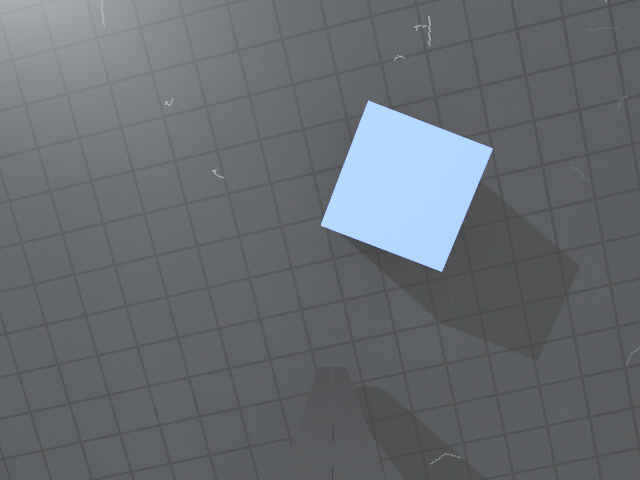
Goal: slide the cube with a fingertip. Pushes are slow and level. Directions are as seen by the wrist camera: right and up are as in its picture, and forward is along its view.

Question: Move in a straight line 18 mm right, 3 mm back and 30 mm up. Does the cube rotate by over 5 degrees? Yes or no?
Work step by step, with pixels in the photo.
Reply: The push goes from [332, 376] to [422, 230].
In the photo, it goes mostly up.
The center of mass is at [396, 188]. Projected to the push's height, it's at [392, 189].
The push's line passes right of the center of mass.
Pushing up, right of the center of mass, turns it counterclockwise.
Answer: Yes

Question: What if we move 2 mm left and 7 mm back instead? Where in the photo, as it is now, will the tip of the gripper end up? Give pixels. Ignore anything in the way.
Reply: [322, 387]

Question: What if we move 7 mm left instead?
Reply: [297, 376]
